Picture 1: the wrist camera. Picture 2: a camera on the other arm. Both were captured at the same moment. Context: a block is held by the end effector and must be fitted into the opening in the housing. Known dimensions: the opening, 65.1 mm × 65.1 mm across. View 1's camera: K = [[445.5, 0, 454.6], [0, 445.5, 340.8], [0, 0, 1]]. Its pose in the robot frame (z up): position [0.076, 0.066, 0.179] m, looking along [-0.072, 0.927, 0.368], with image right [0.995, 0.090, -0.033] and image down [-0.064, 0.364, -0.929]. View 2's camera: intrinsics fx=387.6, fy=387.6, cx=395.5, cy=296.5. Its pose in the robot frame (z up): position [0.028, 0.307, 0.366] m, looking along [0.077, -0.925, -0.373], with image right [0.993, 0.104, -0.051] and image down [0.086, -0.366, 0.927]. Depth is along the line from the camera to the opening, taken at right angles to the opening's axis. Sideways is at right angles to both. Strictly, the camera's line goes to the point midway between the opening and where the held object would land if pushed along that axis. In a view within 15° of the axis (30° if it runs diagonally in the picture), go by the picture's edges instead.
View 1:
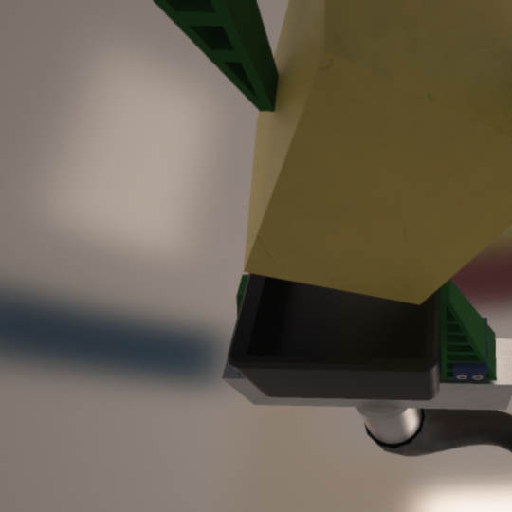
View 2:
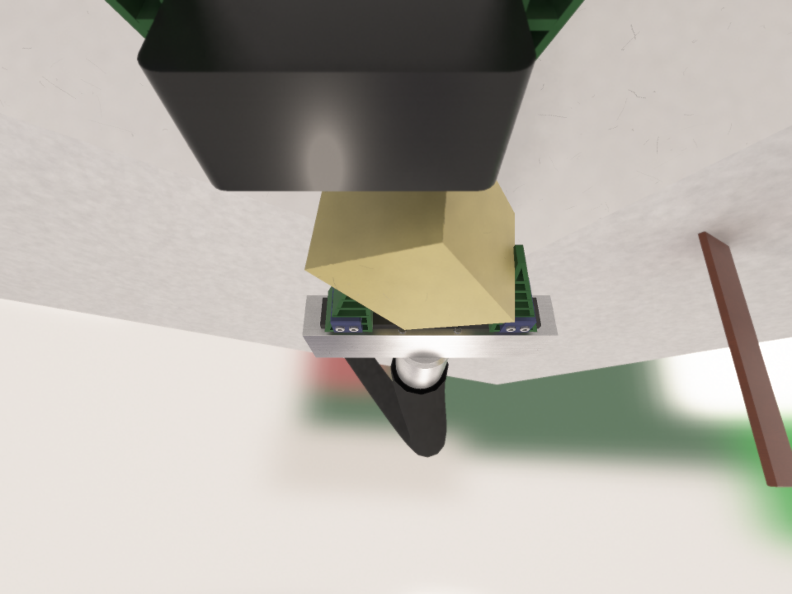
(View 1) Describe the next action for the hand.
Tilt the block's tail end 29° to the left and 13° further from the camera, pivoting on its leading end. Twist it 8° clockwise, as seen from its tail end. Move the block 5.5 mm to the left and 6.4 mm nearer to the camera. Then push it straight in.
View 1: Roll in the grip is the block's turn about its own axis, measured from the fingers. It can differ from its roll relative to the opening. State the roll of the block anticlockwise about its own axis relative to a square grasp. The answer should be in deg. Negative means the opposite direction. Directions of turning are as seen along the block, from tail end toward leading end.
8
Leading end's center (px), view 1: (340, 216)
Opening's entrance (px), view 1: (346, 281)
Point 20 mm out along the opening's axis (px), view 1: (335, 250)
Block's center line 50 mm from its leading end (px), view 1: (406, 107)
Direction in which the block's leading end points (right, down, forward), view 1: [-0.54, 0.35, 0.77]
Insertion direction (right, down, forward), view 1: [-0.01, 0.44, 0.90]
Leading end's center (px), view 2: (376, 188)
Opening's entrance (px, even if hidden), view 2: (364, 103)
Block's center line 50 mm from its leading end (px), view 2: (436, 250)
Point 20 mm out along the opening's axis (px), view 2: (368, 153)
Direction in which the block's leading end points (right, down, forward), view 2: [-0.52, -0.37, -0.77]
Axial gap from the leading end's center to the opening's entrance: 28.7 mm
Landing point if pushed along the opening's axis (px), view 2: (372, 121)
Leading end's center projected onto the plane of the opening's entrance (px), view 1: (356, 265)
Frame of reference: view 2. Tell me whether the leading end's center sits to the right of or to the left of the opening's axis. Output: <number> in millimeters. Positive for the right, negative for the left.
2.0
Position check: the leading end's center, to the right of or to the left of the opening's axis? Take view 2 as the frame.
Right
